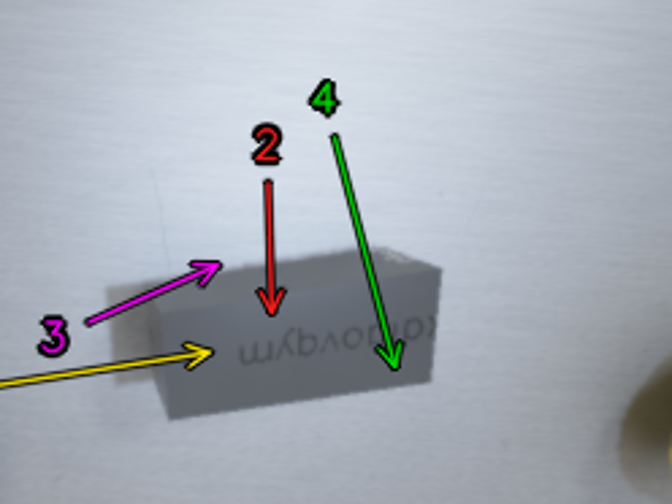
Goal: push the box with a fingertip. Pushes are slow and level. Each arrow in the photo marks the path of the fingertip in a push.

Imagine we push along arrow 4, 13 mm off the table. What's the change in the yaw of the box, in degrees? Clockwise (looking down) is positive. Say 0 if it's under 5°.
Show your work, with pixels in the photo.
The push goes from (334, 136) to (394, 366).
In the photo, it goes mostly down.
The center of mass is at (279, 330). Projected to the push's height, it's at (272, 324).
The push's line passes right of the center of mass.
Pushing down, right of the center of mass, turns it clockwise.
Answer: 50
